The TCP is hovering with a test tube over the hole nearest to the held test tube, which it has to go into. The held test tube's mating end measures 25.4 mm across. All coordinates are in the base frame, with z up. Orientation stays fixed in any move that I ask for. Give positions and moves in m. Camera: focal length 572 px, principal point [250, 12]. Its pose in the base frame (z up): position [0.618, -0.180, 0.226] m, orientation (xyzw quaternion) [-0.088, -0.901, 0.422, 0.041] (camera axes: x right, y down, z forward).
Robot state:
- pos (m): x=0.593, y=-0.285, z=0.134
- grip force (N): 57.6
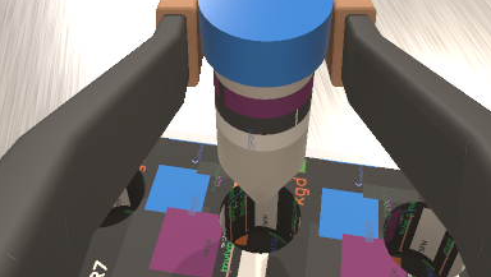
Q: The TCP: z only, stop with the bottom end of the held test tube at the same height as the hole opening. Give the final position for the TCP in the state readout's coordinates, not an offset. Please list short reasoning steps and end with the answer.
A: Now at x=0.593, y=-0.285, z=0.134
Move by x=0.000, y=0.000, z=-0.011
x: 0.593 + 0.000 = 0.593
y: -0.285 + 0.000 = -0.285
z: 0.134 - 0.011 = 0.123
Answer: x=0.593, y=-0.285, z=0.123
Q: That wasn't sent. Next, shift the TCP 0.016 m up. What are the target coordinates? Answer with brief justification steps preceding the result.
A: Now at x=0.593, y=-0.285, z=0.134
Move by x=0.000, y=0.000, z=0.016
x: 0.593 + 0.000 = 0.593
y: -0.285 + 0.000 = -0.285
z: 0.134 + 0.016 = 0.150
Answer: x=0.593, y=-0.285, z=0.150
